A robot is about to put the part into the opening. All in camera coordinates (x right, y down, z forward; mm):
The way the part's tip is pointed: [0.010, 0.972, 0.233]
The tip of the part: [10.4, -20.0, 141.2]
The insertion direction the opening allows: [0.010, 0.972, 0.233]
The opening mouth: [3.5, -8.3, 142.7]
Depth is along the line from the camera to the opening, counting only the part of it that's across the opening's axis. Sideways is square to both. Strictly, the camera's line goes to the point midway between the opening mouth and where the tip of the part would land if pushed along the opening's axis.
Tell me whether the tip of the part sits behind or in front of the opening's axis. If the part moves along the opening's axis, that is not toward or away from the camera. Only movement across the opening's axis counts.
Behind
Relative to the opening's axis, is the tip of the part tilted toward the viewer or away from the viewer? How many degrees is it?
0.0°
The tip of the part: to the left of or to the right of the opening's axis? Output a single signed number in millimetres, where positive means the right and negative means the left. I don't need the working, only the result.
7
